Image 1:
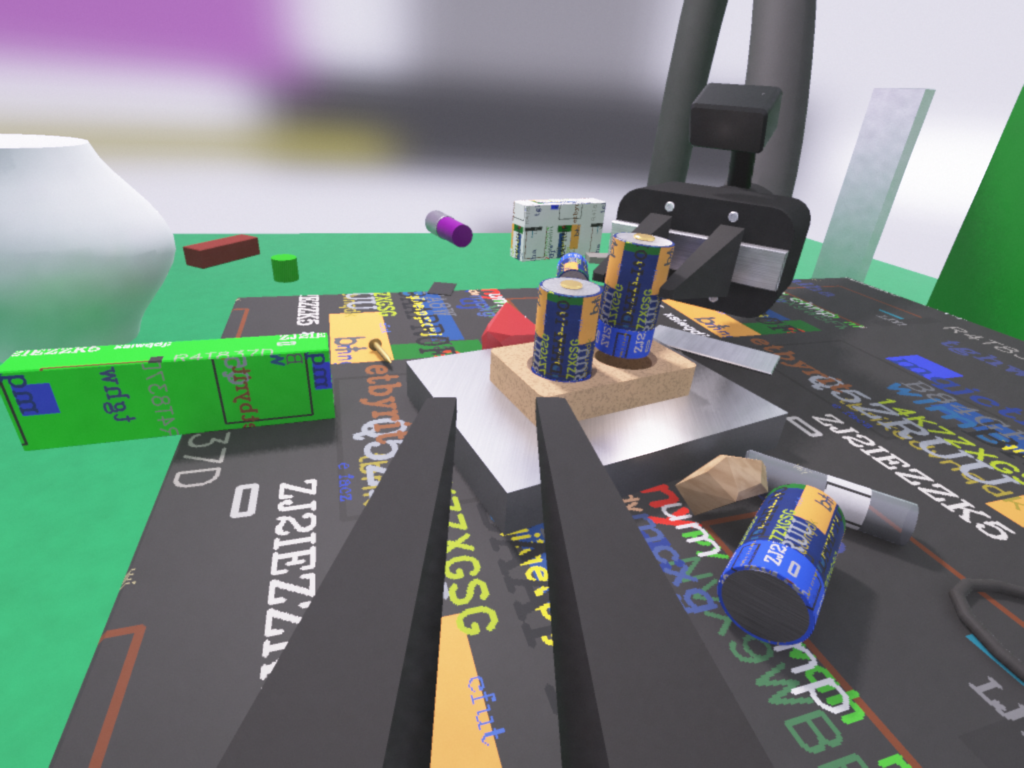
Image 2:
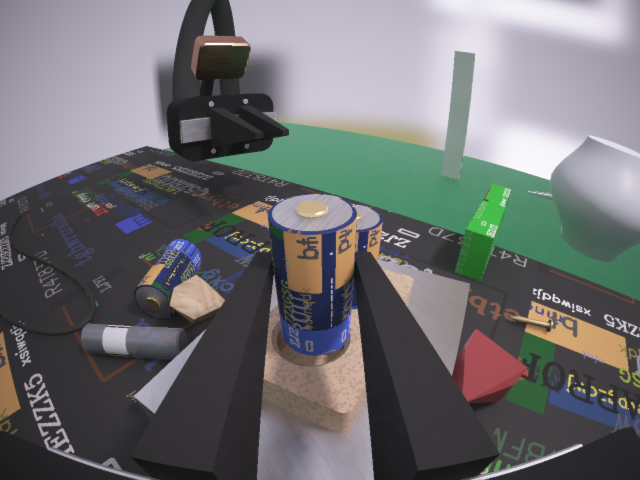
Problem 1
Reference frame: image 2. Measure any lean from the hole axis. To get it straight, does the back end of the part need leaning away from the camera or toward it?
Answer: Away from the camera

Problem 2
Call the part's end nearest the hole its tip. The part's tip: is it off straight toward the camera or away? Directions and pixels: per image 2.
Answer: Away, by 2°.

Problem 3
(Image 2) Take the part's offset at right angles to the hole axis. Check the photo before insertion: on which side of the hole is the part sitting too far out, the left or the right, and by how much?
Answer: The right, 1.9 mm
